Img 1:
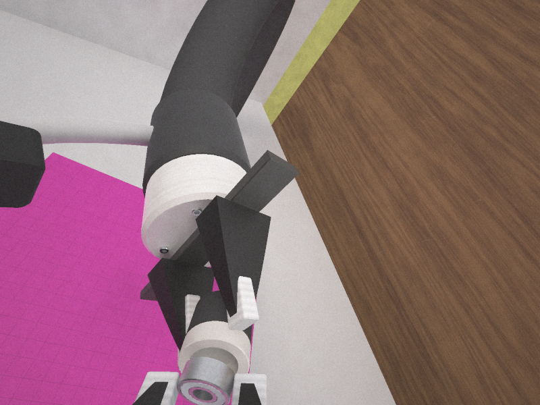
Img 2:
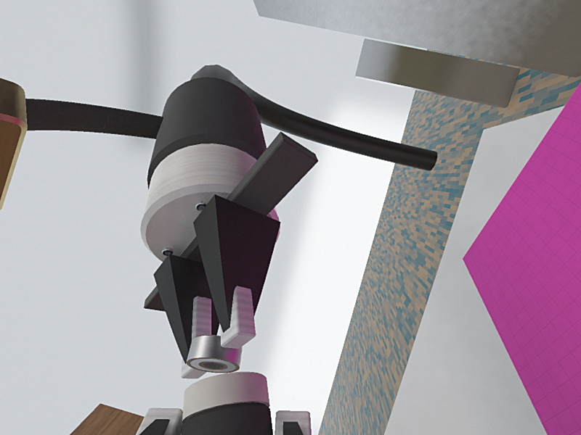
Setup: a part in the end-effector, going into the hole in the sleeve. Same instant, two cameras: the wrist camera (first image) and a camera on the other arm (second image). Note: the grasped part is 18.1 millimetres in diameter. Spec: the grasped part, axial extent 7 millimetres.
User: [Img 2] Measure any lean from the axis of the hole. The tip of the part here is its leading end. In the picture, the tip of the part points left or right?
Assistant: left
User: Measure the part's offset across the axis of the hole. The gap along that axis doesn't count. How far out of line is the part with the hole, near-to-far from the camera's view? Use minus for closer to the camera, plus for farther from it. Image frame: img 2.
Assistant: -2.2 mm
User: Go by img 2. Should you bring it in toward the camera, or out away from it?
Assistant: Out away from it
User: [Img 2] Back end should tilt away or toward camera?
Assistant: away
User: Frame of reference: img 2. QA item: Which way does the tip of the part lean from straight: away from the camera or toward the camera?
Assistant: The tip leans 3° away from the camera.
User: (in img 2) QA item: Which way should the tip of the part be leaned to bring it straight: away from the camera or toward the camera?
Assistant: The tip should be leaned 3° toward the camera.
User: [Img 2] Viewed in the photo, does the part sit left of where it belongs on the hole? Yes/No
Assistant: Yes
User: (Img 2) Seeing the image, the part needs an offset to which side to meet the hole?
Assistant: The right
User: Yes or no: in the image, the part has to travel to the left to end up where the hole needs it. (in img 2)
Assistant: No
